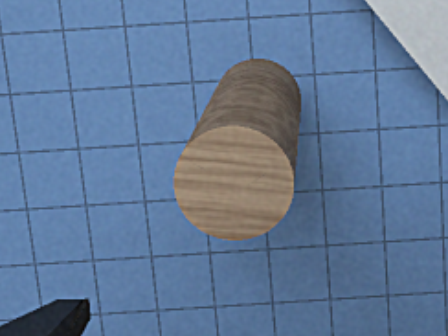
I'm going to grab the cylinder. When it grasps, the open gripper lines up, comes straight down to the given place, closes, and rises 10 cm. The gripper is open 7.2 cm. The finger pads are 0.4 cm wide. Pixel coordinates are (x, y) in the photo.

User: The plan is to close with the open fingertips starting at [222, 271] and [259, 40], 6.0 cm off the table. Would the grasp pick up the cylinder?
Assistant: Yes.
